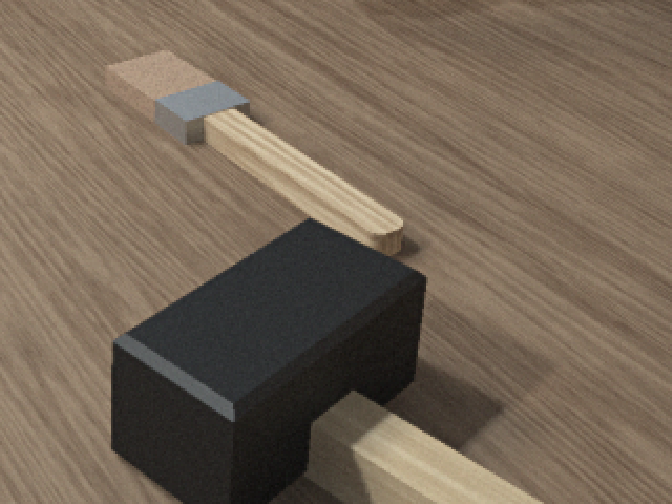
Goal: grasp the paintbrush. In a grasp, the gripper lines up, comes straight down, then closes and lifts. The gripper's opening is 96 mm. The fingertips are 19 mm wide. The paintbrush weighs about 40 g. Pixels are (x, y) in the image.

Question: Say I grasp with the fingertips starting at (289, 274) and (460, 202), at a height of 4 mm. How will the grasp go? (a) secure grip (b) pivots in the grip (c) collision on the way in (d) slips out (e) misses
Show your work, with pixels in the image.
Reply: Way in: clear.
The fingers overlap it by 8 mm from their tips.
Width at the pads: 17 mm
Once gripped, the pads press on it head-on.
Weight: about 40 g
Center of mass: (227, 129), 102 mm horizontally from the middle of where it's gripped
The pads can hold that.
Answer: a
